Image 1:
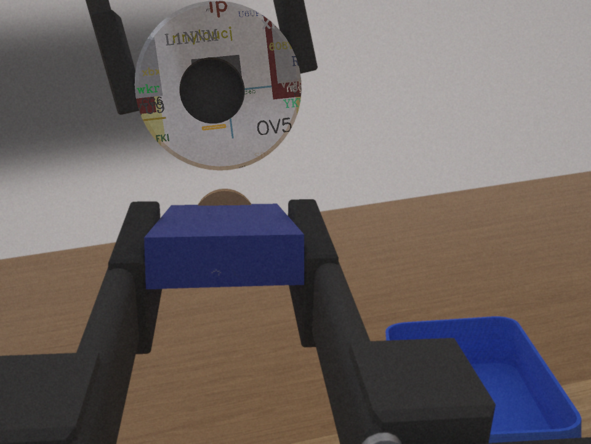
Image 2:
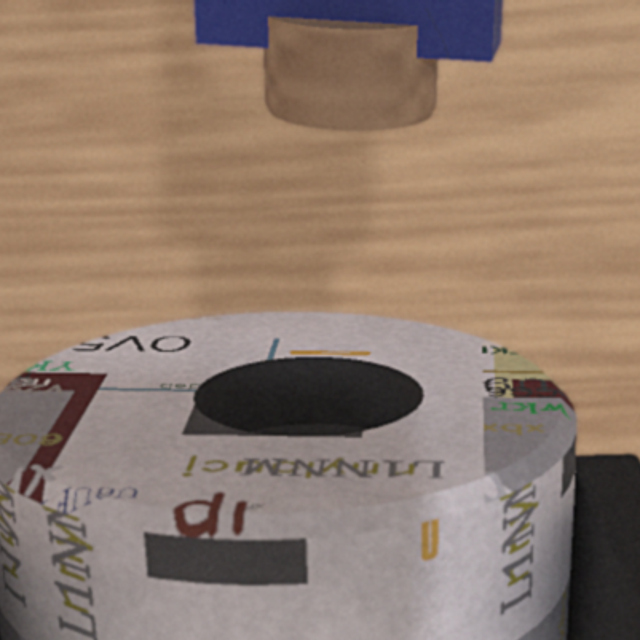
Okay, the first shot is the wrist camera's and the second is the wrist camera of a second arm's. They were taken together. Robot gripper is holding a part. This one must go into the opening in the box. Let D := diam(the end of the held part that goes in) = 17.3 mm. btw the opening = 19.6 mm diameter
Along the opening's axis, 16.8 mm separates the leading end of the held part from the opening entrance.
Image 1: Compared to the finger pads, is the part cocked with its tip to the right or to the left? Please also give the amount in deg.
0 degrees

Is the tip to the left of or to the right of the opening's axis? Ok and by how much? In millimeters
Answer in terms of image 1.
Right, 2.6 mm

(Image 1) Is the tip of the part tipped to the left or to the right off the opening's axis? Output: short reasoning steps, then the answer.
Tip at [224, 218]
50 mm back along its center line: [225, 247]
If it were straight, that would be at [232, 257]
The difference has a component of 6.8 px to the left
At about 4.85 px/mm, that's 6.8 / 4.85 = 1.4 mm
Its tail end leans asin(1.4 / 50) = 2° that way, so its tip points to the right
Final answer: Right

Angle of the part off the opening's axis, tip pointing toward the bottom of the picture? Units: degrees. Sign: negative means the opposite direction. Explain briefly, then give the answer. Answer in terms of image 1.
Tip at [224, 218]
50 mm back along its center line: [225, 247]
If it were straight, that would be at [232, 257]
The difference has a component of 9.6 px toward the top of the picture
At about 4.73 px/mm, that's 9.6 / 4.73 = 2.0 mm
Its tail end leans asin(2.0 / 50) = 2° that way, so its tip points toward the bottom of the picture
Final answer: 2

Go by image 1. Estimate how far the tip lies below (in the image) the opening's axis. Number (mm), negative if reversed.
36.4
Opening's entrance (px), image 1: [212, 90]
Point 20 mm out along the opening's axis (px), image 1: [213, 87]
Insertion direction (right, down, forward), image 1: [-0.14, -0.17, 0.98]
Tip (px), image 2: [350, 110]
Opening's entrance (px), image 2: [309, 394]
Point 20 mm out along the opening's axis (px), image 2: [302, 157]
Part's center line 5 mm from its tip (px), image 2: [351, 59]
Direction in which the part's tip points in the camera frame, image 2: [-0.04, 0.87, 0.49]
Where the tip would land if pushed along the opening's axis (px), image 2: [353, 273]
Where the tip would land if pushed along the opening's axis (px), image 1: [223, 209]

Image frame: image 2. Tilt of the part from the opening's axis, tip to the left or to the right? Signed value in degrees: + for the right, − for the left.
-1
